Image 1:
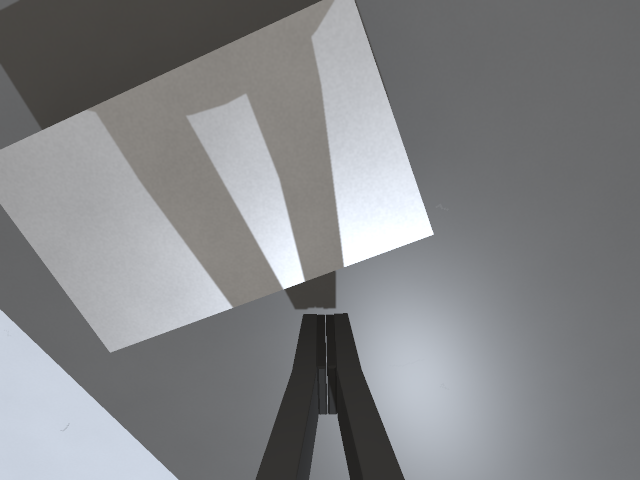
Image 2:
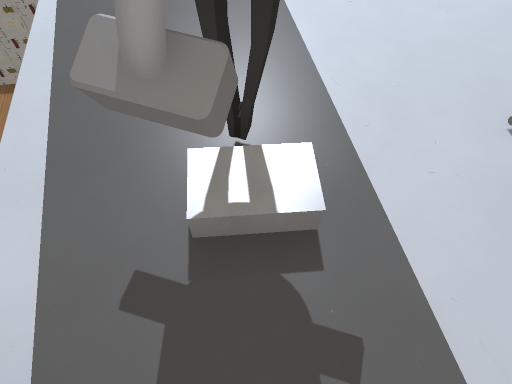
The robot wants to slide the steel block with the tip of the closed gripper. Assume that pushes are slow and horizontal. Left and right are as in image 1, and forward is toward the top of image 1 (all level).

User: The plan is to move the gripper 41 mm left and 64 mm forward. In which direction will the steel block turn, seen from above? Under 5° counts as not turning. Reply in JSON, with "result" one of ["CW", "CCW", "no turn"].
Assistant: {"result": "CW"}
